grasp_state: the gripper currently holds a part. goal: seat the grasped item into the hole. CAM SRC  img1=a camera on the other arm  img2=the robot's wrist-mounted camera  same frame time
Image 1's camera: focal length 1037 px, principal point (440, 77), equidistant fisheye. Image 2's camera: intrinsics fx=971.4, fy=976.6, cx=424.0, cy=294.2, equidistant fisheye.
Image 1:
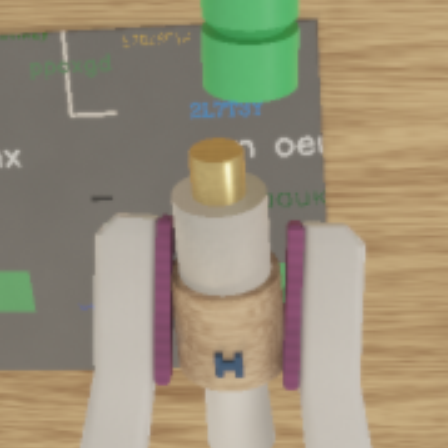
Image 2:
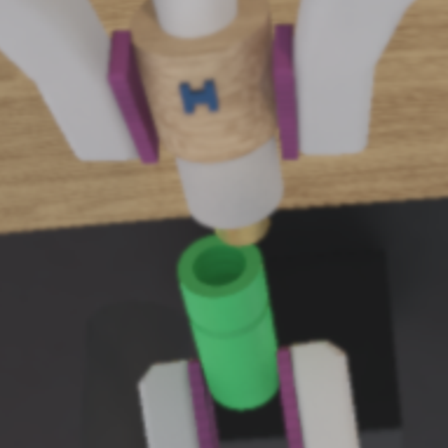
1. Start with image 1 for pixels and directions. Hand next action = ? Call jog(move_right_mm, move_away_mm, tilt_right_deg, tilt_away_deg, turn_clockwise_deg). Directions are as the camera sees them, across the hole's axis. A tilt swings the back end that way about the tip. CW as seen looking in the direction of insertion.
jog(3.7, 1.0, -2, 0, 0)
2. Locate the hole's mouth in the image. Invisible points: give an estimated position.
(250, 82)
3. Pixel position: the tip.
(216, 150)
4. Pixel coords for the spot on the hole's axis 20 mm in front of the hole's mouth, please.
(253, 245)
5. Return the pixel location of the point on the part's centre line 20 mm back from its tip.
(228, 304)
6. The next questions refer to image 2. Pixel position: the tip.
(242, 227)
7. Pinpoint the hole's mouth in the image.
(219, 265)
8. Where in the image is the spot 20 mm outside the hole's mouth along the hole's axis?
(192, 133)
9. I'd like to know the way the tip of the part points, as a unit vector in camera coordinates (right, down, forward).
[0.02, 0.64, 0.77]
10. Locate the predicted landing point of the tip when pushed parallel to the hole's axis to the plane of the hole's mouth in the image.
(250, 271)
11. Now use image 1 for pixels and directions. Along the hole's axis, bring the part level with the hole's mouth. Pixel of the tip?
(214, 86)
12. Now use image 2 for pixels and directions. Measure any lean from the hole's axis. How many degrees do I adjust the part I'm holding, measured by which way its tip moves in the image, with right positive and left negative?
-2°
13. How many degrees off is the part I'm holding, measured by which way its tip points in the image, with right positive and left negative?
2°
